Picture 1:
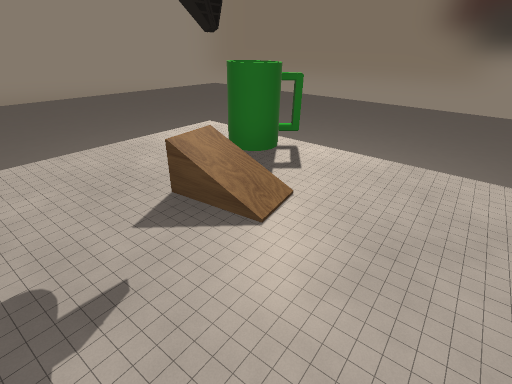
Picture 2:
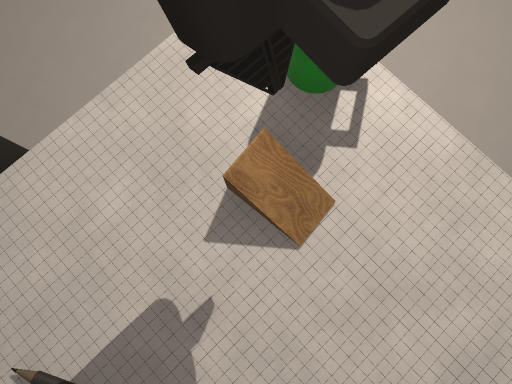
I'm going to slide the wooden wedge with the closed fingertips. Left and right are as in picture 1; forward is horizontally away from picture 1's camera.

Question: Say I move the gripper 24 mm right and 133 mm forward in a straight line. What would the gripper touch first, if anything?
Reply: Nothing
